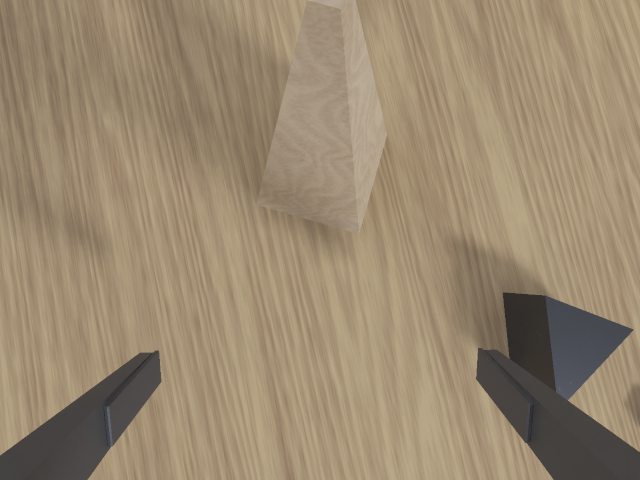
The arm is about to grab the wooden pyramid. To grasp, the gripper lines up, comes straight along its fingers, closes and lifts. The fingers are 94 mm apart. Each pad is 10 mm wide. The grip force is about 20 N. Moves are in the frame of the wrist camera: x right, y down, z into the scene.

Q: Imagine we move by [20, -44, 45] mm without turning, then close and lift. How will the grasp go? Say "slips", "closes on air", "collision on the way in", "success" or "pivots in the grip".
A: slips

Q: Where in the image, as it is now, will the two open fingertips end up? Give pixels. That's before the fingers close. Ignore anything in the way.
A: [254, 223] and [482, 222]

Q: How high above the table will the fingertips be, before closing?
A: 10 mm
